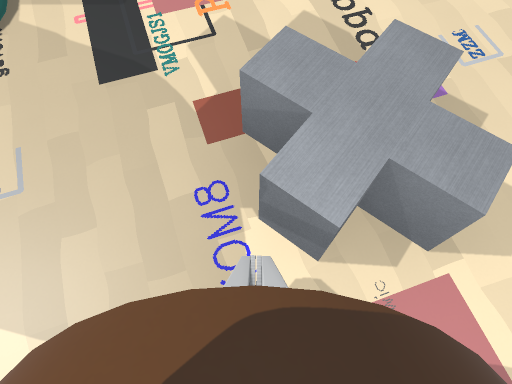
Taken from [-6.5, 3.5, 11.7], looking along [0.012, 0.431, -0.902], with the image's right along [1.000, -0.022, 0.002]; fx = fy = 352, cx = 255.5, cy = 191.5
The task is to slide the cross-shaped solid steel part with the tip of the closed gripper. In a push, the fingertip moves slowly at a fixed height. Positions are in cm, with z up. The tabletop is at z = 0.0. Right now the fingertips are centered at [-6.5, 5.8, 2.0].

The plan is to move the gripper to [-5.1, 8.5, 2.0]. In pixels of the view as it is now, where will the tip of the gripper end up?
[296, 180]

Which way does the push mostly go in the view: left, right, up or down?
up

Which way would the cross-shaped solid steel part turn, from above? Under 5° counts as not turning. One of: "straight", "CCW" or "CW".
CW
